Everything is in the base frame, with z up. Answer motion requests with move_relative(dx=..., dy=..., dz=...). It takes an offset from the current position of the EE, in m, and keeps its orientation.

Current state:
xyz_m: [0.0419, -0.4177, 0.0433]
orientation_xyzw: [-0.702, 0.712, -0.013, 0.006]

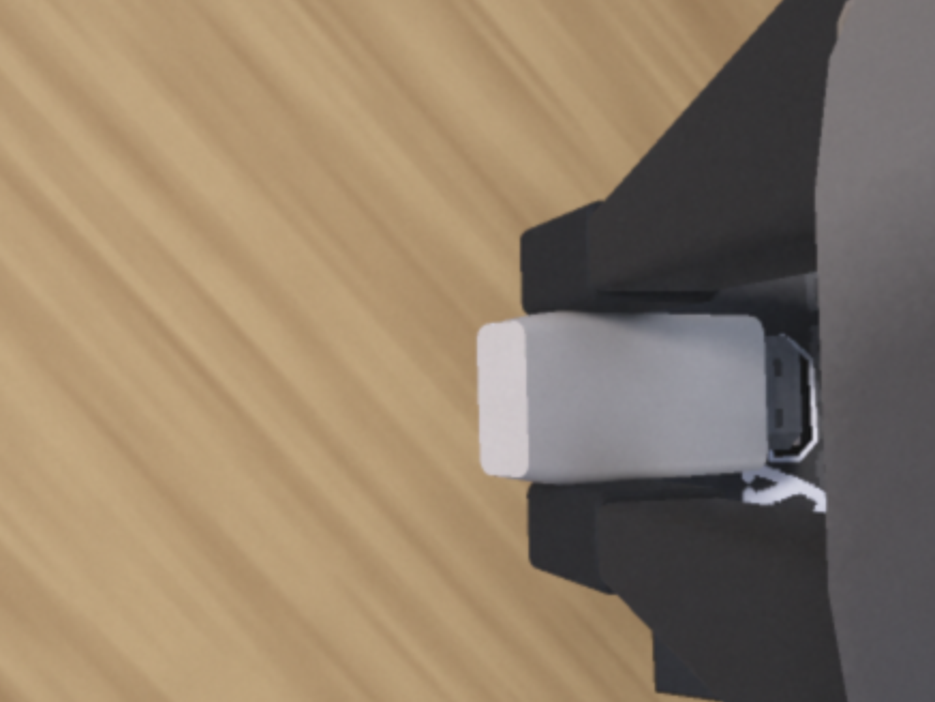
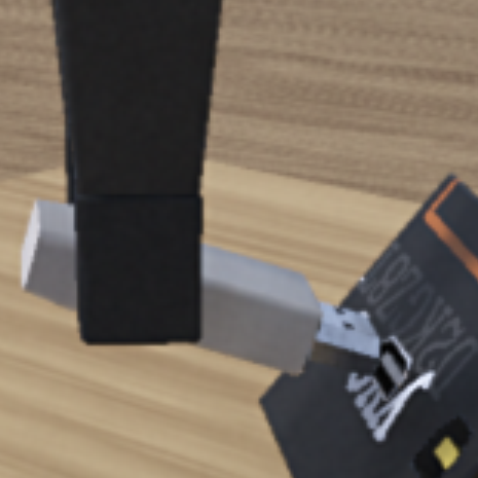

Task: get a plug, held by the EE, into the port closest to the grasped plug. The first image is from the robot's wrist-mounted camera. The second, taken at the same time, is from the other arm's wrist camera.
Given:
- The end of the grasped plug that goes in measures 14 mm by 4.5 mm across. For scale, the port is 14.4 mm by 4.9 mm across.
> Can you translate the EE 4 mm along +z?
move_relative(dx=0.0000, dy=0.0000, dz=0.0040)

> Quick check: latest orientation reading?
[-0.702, 0.712, -0.013, 0.006]
